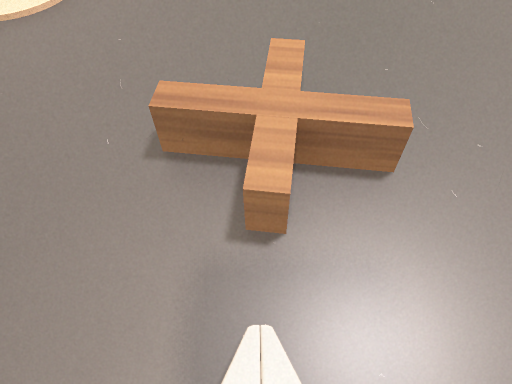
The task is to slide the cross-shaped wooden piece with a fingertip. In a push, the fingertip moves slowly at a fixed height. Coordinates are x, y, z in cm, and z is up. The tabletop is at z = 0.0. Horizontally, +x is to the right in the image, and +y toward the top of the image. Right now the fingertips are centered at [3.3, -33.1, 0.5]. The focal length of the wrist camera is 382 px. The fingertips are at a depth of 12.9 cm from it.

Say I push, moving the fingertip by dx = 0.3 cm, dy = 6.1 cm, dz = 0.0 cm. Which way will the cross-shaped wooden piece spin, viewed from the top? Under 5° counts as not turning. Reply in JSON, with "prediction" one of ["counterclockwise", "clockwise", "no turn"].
{"prediction": "no turn"}

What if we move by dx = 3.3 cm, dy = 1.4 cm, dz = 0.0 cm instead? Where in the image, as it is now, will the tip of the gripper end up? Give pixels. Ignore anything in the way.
[350, 289]
